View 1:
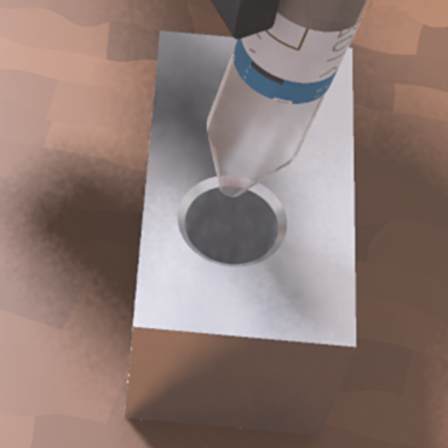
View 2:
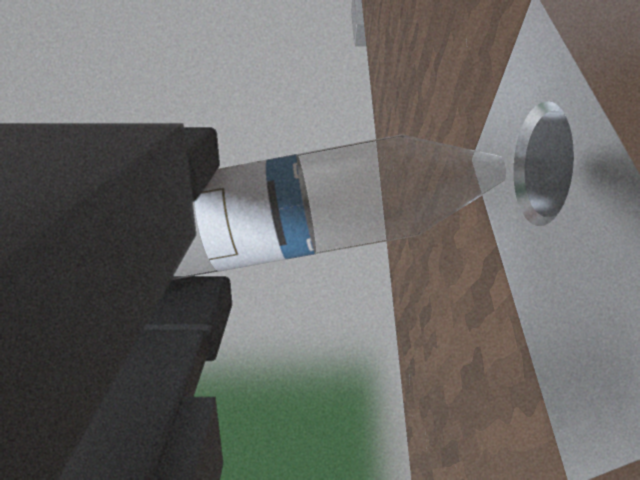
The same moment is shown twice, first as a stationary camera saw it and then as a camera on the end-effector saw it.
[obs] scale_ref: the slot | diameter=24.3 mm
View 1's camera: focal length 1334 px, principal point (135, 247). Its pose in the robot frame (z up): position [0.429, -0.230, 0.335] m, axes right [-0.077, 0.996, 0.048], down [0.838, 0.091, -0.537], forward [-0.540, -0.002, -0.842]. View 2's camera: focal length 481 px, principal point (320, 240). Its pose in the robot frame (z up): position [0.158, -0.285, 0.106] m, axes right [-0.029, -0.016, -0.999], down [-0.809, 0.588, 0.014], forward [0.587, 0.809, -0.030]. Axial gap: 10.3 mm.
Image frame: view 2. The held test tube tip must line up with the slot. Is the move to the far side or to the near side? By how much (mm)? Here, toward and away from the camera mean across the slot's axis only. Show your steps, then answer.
View 2: tip at (501, 168), slot at (539, 165)
View 1: tip at (230, 188), slot at (232, 220)
Let g be the gap along the axis, d the offset away from view 2's camera, and s the offset downward in view 2
s ≈ 0.8 mm
In view 2 it looks 7.9 mm out along the axis: 0.9 g + 0.44 d = 7.9
In view 1 it looks -2.0 mm across the axis (right is positive): 0.79 d + 0.61 s = -2.0
Solving: g = 10.3 mm, d = -3.1 mm
Answer: 3.1 mm to the far side
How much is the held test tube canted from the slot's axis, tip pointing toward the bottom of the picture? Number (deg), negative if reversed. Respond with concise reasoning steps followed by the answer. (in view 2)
Tip at (501, 168)
50 mm back along its center line: (282, 208)
If it were straight, that would be at (277, 170)
The difference has a component of 38.5 px toward the bottom of the picture
At about 4.46 px/mm, that's 38.5 / 4.46 = 8.6 mm
Its tail end leans asin(8.6 / 50) = 10° that way, so its tip points toward the top of the picture
Answer: -10
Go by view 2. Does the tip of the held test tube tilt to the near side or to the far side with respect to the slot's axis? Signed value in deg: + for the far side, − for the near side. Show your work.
If it were straight, the held test tube would be seen about 68° from end-on
It's seen about 71° from end-on
Its tail end leans 71 - 68 = 3° to the far side, so its tip points to the near side
Answer: -3
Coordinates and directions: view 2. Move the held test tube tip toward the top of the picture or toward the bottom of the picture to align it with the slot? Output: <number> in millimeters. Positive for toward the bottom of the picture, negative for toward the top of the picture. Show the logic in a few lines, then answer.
Tip at (501, 168), slot at (539, 165)
Gap along the axis ≈ 10.3 mm
Pushed straight in, it lands at (546, 168)
Its miss has a component of 3.4 px toward the bottom of the picture
Scale that way ≈ 4.44 px/mm
Offset = 3.4 / 4.44 = 0.8 mm
Answer: -0.8
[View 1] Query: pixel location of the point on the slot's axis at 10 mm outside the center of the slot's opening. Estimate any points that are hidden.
(236, 198)
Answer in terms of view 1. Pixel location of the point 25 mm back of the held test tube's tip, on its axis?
(258, 122)
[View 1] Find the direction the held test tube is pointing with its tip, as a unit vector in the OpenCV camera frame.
[-0.21, 0.59, 0.78]
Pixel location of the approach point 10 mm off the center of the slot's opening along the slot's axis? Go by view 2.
(497, 165)
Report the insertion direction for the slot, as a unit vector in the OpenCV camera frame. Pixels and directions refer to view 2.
[1.00, -0.01, 0.03]
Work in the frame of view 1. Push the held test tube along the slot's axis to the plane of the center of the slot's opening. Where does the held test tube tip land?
(226, 210)
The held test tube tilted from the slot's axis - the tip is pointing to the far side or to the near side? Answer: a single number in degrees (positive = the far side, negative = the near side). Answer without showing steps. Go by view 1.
-6
